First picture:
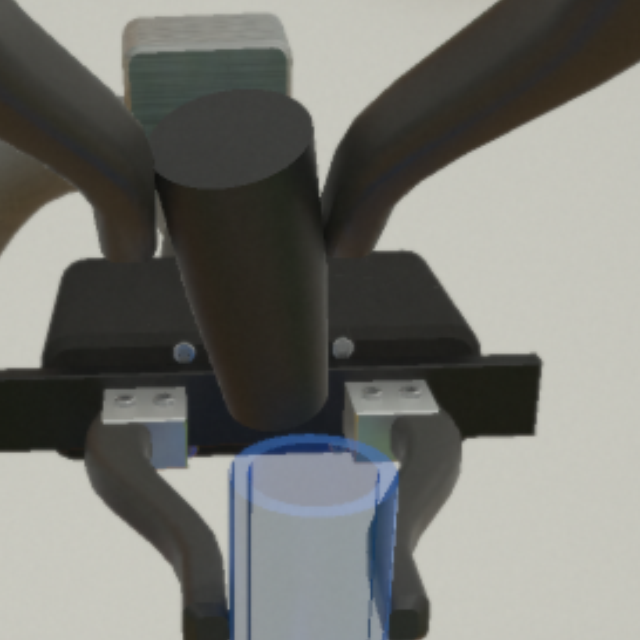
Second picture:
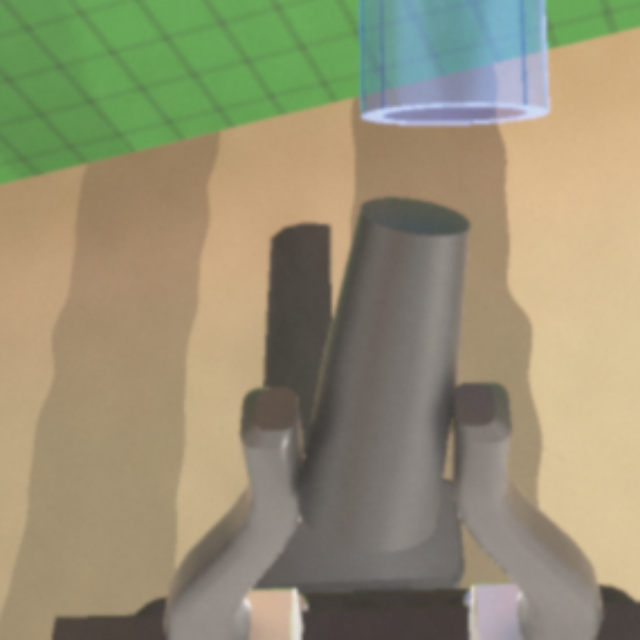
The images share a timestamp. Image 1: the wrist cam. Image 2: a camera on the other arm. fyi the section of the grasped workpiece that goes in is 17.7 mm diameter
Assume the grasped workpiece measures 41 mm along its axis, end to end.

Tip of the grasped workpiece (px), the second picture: [415, 215]
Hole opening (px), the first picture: [313, 473]
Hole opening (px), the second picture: [454, 114]
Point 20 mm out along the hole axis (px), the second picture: [459, 272]
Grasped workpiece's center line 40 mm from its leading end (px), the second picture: [368, 500]
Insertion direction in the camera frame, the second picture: [-0.02, -0.99, 0.15]
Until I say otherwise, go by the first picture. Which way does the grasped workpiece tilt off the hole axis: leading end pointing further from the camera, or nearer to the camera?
Further
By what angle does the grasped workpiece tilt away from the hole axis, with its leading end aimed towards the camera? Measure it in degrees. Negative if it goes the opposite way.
-21
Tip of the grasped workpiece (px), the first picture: [276, 392]
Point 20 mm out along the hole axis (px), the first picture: [317, 342]
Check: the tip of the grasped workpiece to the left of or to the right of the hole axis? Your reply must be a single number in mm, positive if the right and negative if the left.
-5.3
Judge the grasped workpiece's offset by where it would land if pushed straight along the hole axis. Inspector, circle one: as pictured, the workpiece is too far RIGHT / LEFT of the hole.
Left
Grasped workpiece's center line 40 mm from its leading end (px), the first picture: [231, 146]
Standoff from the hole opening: 12.8 mm
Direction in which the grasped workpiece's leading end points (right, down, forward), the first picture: [0.16, 0.66, 0.74]
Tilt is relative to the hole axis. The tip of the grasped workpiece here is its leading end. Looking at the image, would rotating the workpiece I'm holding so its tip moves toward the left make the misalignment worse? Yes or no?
No
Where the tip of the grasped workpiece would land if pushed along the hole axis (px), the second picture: [412, 115]
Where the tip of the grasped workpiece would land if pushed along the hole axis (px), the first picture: [275, 474]
